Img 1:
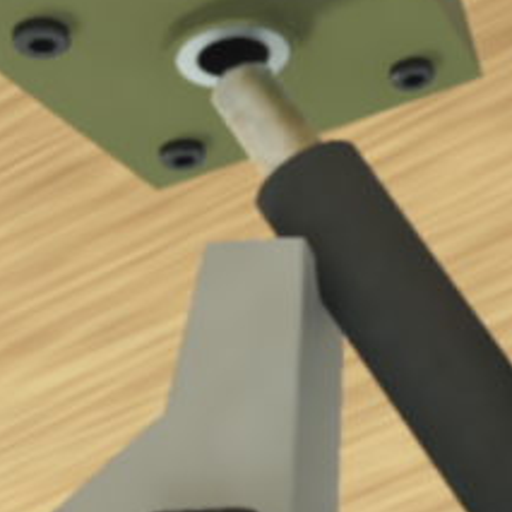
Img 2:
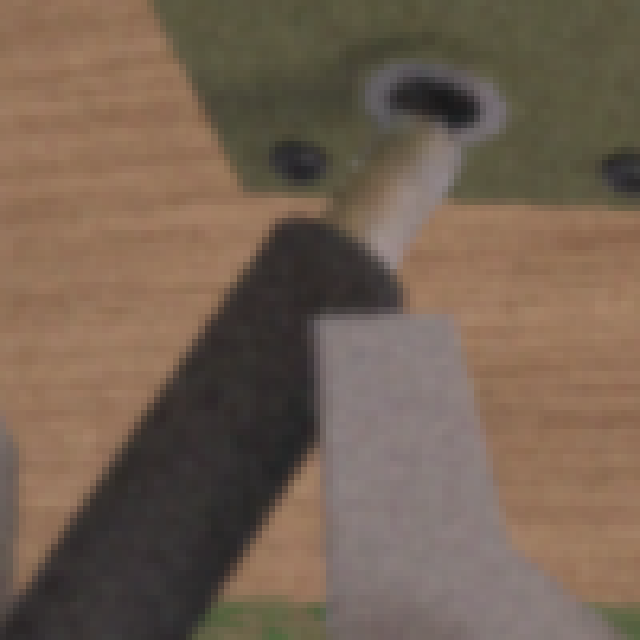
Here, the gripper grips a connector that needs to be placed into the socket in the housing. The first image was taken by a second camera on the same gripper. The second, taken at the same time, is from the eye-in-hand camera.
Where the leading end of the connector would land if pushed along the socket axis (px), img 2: [435, 105]
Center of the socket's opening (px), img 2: [434, 104]
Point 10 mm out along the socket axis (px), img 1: [254, 160]
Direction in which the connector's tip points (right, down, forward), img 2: [0.48, -0.77, 0.42]
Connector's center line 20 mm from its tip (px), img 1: [367, 263]
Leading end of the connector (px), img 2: [429, 134]
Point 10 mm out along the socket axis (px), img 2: [408, 242]
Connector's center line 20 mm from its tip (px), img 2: [259, 385]
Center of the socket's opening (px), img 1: [233, 57]
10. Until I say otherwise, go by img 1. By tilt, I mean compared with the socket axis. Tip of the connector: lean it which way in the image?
Right
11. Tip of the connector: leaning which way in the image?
Left
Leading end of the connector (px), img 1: [237, 79]
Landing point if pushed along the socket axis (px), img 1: [233, 56]
